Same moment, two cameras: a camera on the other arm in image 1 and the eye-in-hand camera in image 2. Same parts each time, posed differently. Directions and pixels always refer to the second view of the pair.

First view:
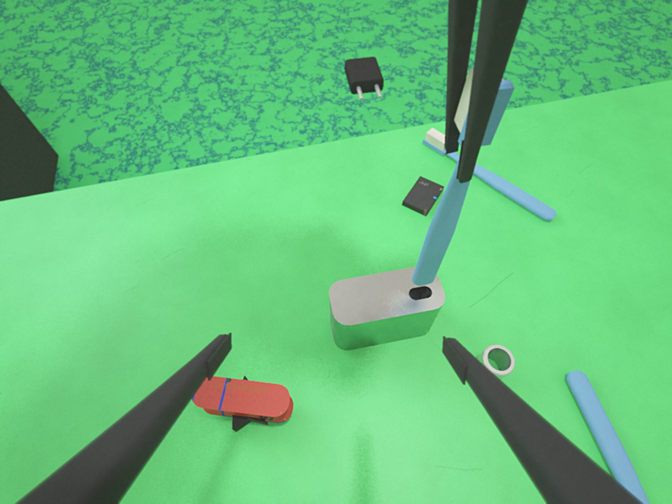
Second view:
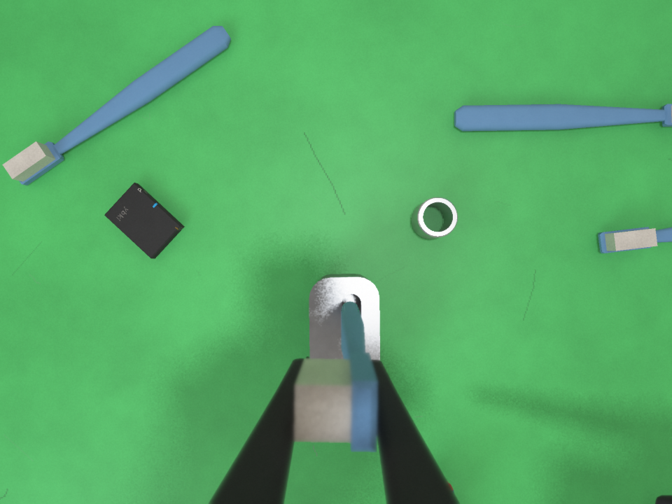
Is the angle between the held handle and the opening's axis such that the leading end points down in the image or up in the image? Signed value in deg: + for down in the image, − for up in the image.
0.0
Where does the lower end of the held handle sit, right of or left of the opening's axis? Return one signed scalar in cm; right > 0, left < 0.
-0.1
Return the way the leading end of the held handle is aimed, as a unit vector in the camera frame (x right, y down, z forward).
[0.01, 0.01, 1.00]
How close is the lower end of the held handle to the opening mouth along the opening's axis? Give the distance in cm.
1.3 cm

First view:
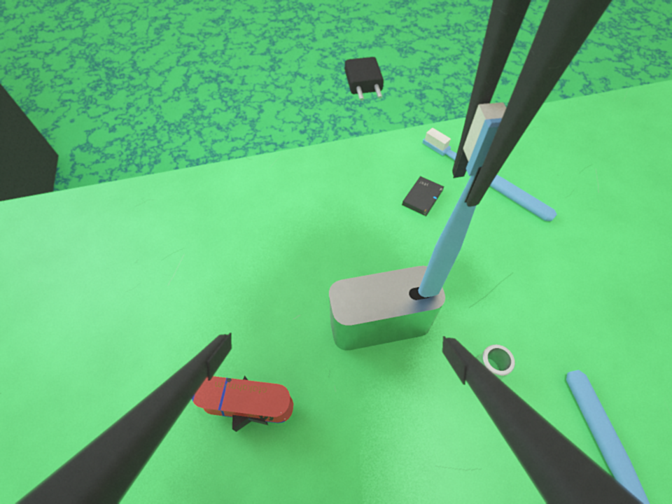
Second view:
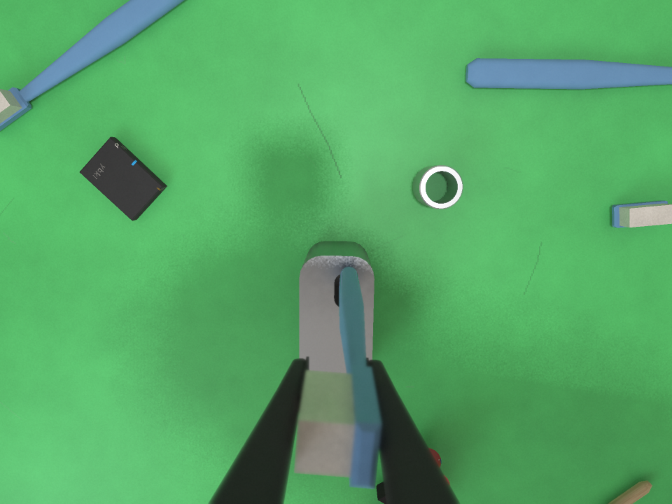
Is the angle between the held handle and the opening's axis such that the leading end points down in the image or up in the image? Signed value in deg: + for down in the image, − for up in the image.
0.0
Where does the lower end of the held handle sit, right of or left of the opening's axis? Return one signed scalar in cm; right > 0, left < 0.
+0.1
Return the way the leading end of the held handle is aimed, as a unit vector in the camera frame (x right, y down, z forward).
[0.00, -0.15, 0.99]
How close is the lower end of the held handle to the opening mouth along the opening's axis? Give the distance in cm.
0.0 cm

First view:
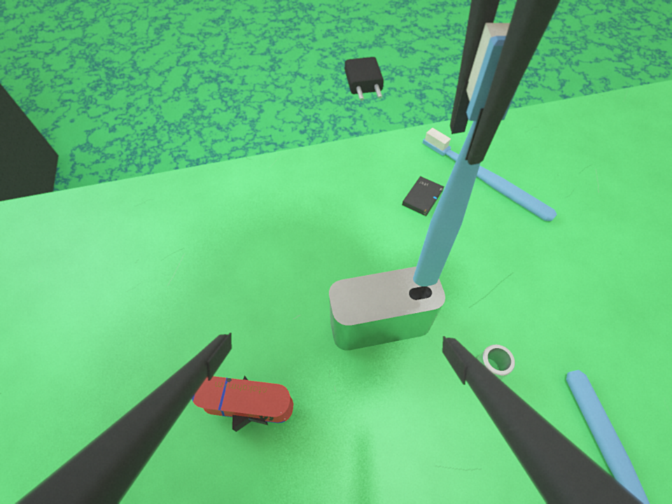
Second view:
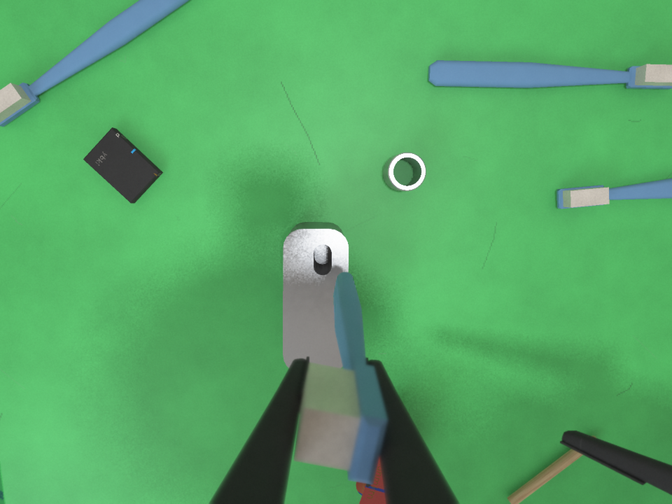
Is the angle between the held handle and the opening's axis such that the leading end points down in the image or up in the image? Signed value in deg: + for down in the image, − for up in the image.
0.0
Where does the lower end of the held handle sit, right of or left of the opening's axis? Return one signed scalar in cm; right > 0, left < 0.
+0.8
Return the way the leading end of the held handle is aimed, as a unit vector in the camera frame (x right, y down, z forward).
[-0.01, -0.13, 0.99]
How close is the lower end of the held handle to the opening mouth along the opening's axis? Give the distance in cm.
3.2 cm

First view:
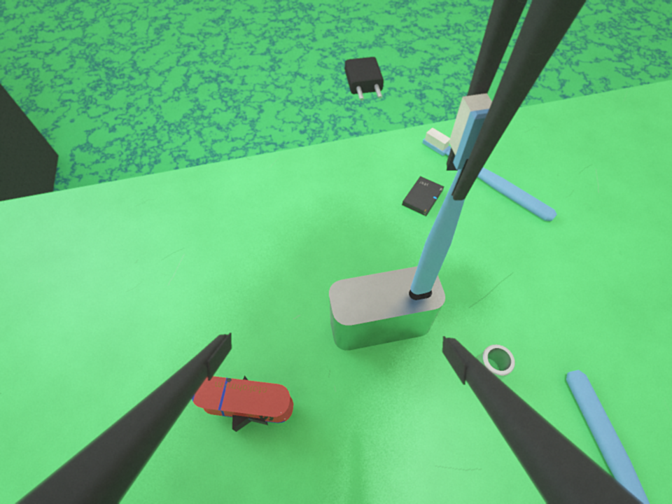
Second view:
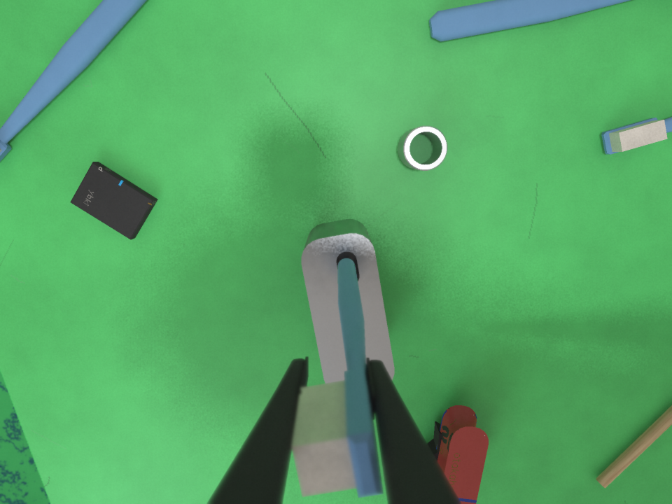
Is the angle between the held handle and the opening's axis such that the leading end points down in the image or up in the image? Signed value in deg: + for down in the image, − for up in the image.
0.0
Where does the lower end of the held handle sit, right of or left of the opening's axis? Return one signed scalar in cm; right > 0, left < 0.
0.0
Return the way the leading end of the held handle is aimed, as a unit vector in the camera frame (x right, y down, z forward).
[0.00, -0.19, 0.98]
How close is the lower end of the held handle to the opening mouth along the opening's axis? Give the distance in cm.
0.3 cm

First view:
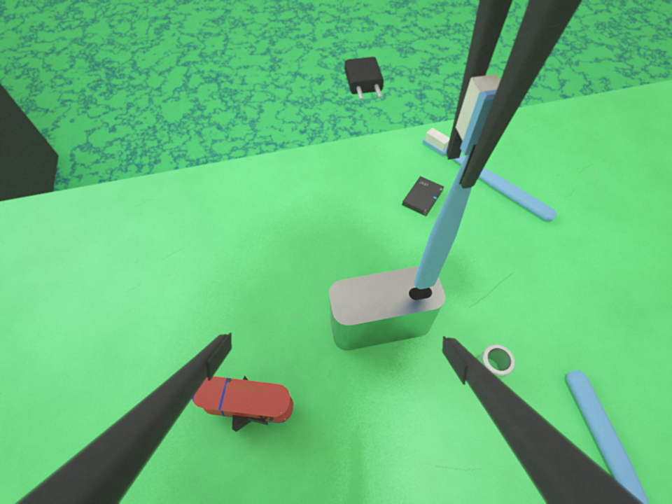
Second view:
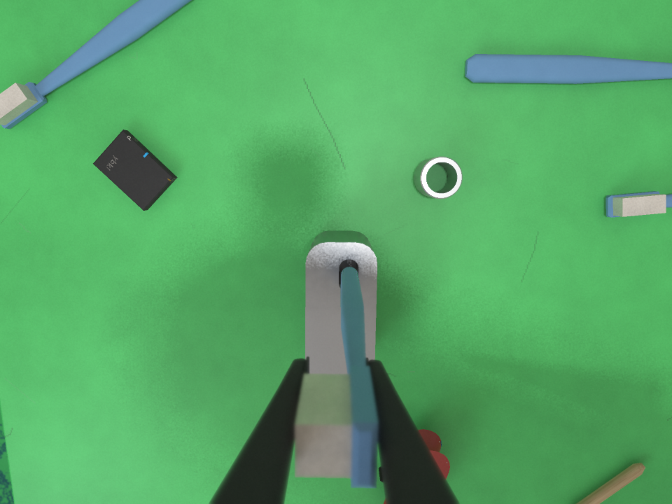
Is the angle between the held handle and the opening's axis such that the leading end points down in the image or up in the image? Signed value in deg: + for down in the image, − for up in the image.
0.0
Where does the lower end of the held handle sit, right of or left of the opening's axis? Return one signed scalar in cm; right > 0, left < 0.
0.0
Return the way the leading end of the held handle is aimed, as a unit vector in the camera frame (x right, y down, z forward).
[0.01, -0.15, 0.99]
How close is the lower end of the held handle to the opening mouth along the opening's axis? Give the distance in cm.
1.0 cm

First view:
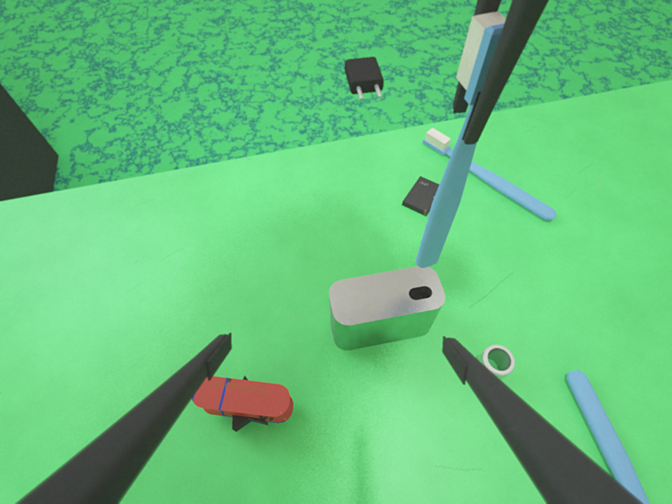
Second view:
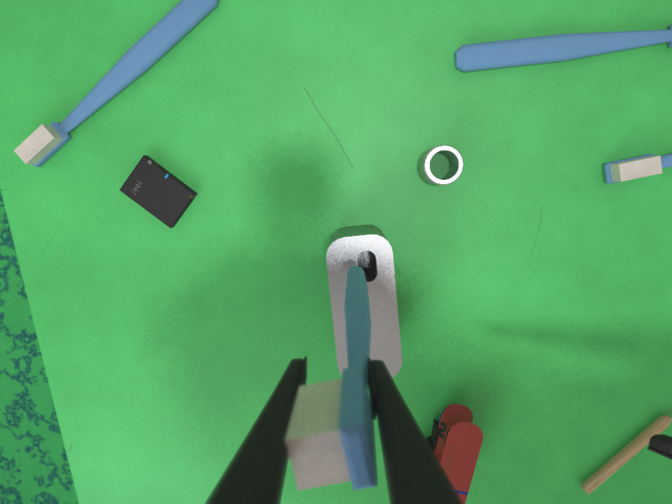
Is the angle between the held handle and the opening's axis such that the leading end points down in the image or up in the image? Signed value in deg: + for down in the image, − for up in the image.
-0.2
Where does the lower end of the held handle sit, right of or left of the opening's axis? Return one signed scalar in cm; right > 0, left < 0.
-0.5
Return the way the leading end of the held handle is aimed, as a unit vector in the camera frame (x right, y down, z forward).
[0.04, -0.15, 0.99]
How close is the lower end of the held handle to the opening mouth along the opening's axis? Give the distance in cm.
2.7 cm
